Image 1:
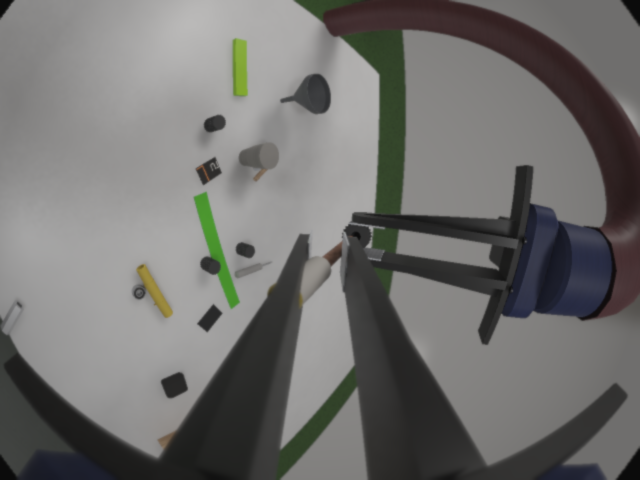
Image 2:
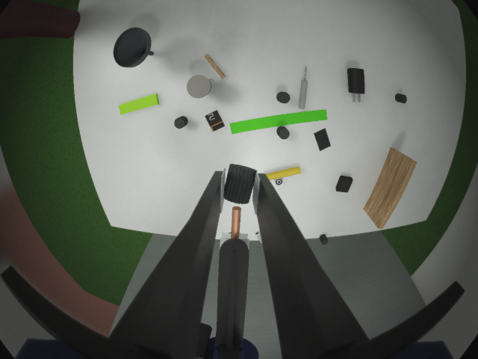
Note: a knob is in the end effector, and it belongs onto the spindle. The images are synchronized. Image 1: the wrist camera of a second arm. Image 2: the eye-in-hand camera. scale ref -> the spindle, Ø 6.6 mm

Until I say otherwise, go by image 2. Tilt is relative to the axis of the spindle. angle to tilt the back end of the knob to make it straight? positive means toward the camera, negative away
+5°

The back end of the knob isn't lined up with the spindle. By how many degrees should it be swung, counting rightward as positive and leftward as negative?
-10°

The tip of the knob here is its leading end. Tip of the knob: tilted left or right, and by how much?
Left by 10°

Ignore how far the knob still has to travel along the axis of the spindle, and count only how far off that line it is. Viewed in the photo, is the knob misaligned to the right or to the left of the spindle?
Left

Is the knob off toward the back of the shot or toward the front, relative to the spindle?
Toward the front

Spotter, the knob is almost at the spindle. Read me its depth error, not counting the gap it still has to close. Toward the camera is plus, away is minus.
+2 mm

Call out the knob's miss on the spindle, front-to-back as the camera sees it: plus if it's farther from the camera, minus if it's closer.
-2 mm
